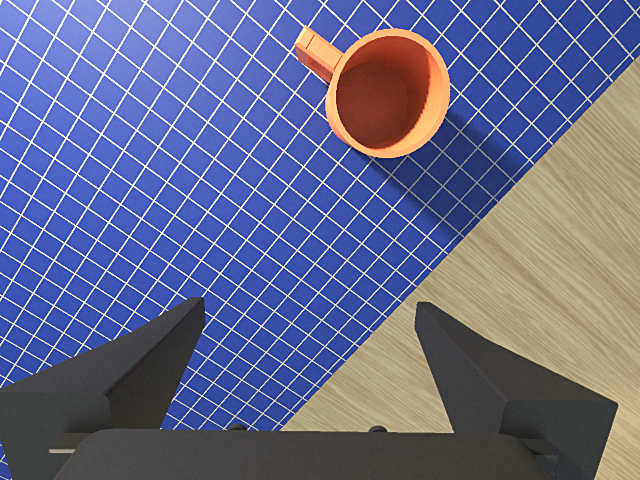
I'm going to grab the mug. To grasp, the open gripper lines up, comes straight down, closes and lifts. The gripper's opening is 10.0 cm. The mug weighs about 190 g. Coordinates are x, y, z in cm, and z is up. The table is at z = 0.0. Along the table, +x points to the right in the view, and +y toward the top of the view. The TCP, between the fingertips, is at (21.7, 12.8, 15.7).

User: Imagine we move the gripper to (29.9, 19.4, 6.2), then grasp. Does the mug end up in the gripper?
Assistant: No.

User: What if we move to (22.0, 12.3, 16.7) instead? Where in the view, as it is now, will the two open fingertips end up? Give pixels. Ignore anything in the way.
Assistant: (206, 330) and (427, 335)

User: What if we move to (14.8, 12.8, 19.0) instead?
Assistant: (1, 351) and (262, 356)

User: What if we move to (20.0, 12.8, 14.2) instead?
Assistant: (182, 295) and (376, 299)

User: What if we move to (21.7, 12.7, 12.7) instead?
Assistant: (221, 286) and (401, 290)
